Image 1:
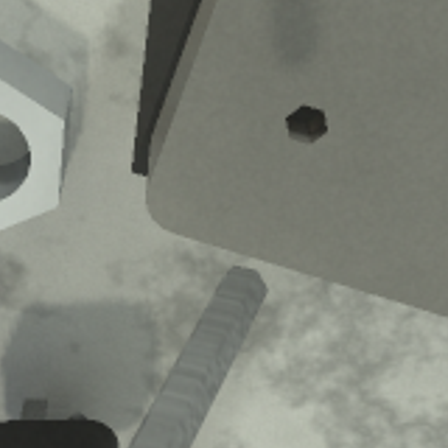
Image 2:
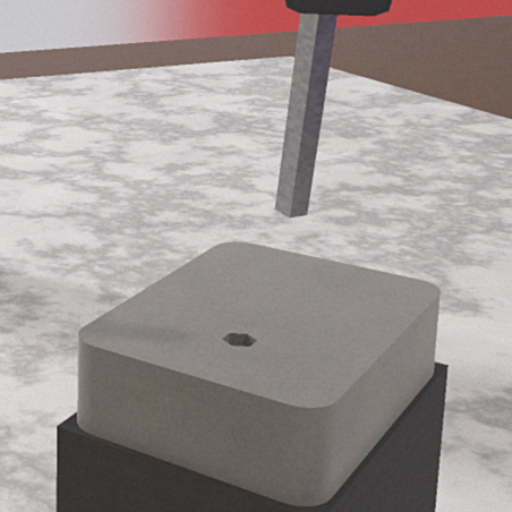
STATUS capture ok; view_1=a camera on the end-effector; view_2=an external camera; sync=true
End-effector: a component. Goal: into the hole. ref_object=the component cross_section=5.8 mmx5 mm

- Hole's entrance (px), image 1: (306, 124)
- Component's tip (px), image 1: (245, 283)
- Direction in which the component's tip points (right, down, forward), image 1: [0.33, -0.41, 0.85]
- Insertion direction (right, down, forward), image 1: [0.00, -0.36, 0.93]
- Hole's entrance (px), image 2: (239, 339)
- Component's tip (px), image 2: (291, 208)
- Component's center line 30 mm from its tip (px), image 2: (315, 43)
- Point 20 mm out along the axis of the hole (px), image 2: (244, 229)
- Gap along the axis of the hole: 27.3 mm
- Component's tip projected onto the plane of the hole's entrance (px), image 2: (283, 368)
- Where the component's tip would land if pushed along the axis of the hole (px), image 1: (238, 177)

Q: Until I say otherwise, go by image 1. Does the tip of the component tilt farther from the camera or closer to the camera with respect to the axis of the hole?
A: Closer

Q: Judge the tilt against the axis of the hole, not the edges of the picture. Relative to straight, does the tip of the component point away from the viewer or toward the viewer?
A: toward

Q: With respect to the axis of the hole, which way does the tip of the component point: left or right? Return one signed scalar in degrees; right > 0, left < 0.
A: 20

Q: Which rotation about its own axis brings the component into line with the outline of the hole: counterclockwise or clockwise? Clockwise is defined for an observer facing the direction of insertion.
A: Clockwise

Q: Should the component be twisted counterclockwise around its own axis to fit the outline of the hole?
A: No

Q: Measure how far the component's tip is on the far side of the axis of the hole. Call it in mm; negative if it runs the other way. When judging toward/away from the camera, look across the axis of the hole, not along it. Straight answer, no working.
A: 6.6

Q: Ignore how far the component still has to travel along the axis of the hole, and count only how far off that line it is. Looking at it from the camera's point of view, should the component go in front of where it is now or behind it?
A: front
